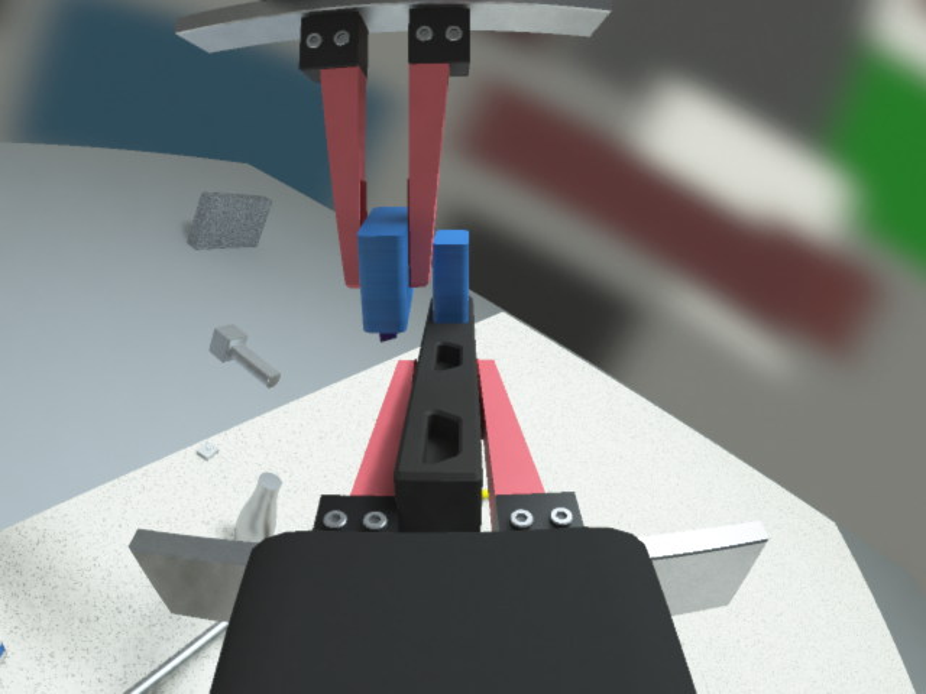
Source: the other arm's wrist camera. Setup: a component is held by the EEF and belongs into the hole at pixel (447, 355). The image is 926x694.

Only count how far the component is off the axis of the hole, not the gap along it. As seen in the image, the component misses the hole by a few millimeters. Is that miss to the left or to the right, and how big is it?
To the left, 17.2 mm

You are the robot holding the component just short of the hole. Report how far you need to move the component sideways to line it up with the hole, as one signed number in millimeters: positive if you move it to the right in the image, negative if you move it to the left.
+17.2 mm

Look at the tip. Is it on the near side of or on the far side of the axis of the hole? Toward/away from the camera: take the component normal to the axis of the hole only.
far side

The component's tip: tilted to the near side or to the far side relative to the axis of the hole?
far side

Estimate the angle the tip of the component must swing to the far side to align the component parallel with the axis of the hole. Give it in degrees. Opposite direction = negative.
-7

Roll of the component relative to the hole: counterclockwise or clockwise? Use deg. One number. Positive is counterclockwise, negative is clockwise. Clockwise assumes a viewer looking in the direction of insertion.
1

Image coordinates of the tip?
(391, 328)

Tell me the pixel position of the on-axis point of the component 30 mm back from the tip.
(387, 236)

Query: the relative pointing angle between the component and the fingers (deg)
14°

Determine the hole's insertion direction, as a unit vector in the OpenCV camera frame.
[-0.01, 0.93, 0.36]

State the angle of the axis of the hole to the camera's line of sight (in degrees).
68°

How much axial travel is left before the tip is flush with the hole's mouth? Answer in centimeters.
0.50 cm

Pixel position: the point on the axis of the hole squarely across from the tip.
(447, 339)

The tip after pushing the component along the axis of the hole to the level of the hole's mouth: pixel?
(391, 343)

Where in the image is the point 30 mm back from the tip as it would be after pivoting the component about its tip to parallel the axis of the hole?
(388, 233)
